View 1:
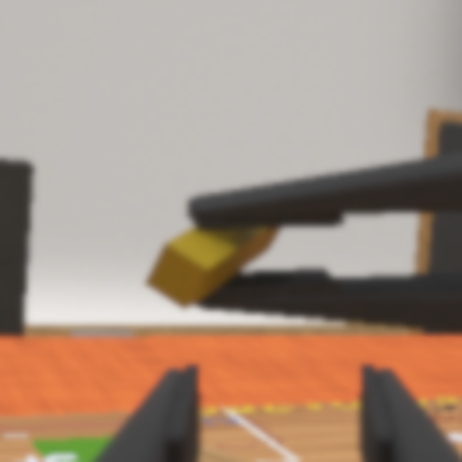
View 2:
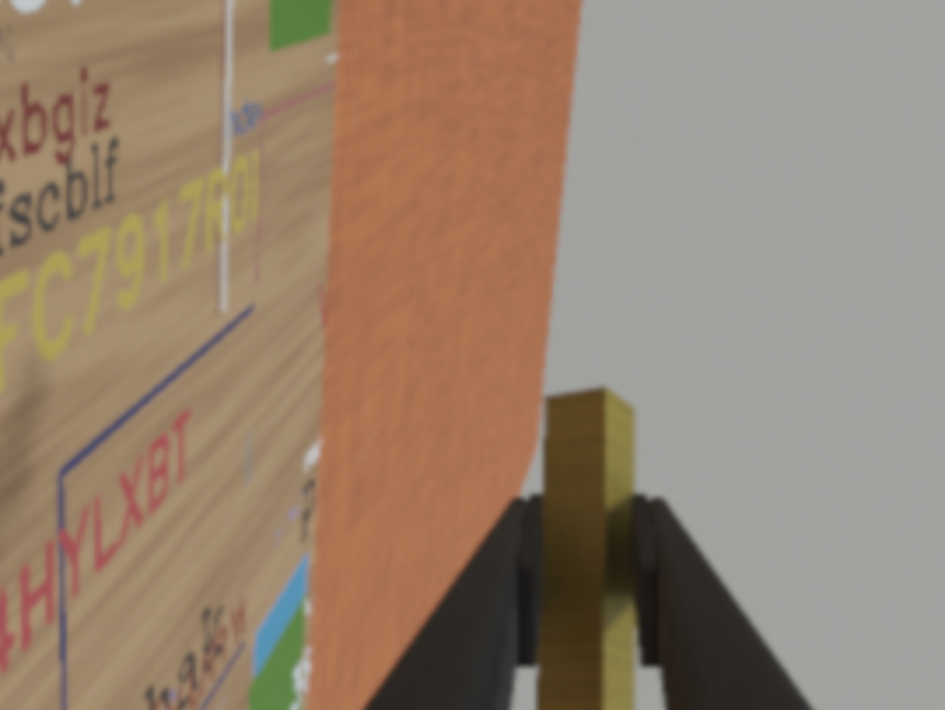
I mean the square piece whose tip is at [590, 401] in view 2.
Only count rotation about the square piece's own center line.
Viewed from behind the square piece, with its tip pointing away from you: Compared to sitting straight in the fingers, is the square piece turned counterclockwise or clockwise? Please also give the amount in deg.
Counterclockwise, 26°

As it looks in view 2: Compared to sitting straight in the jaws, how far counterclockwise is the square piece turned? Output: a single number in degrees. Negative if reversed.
26

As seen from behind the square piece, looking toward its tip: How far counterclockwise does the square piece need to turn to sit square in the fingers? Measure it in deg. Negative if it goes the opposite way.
-26
